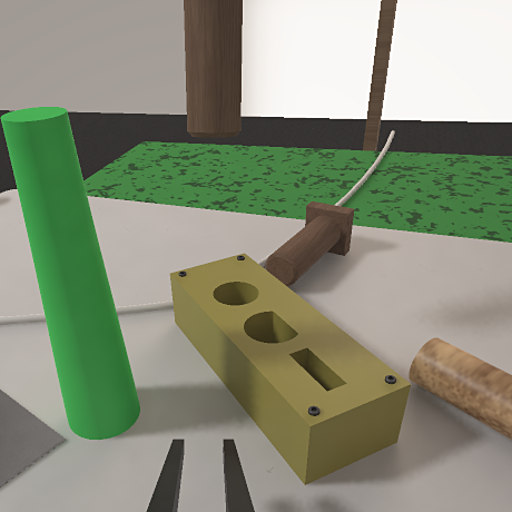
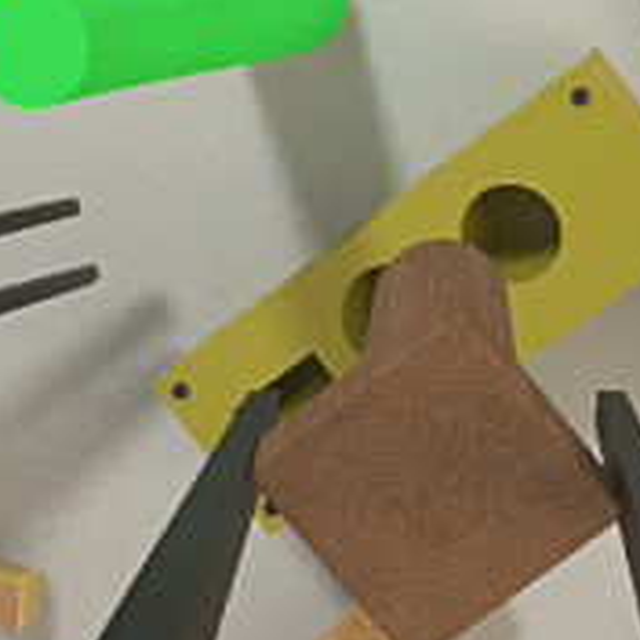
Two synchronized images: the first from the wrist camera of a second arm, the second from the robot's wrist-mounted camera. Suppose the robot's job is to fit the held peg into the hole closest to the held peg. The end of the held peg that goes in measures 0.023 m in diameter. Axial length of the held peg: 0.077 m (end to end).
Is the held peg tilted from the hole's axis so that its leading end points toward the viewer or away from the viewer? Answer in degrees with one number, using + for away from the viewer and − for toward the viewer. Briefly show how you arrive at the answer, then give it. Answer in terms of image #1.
If it were straight, the held peg would be seen about 76° from end-on
It's seen about 86° from end-on
Its tail end leans 86 - 76 = 10° away from the viewer, so its leading end points toward the viewer
So: -10
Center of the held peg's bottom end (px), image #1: [214, 135]
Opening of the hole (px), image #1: [235, 293]
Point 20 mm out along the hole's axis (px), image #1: [235, 258]
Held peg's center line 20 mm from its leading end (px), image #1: [213, 84]
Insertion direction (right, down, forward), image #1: [0.05, 0.81, 0.58]
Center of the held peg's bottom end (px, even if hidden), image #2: [441, 299]
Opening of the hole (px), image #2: [510, 234]
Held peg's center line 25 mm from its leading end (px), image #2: [440, 347]
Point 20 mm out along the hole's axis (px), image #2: [497, 256]
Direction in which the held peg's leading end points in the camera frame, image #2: [0.00, -0.17, 0.99]
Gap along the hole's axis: 78.3 mm
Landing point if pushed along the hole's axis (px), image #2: [508, 200]
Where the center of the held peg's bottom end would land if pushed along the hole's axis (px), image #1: [220, 292]
